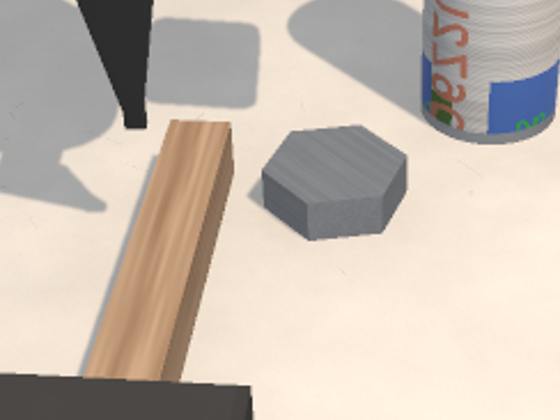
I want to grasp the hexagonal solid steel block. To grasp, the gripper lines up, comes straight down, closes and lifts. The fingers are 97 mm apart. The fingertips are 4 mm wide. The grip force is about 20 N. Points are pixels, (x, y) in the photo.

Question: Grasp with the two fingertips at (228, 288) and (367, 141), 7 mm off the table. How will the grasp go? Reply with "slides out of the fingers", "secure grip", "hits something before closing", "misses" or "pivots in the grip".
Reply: secure grip
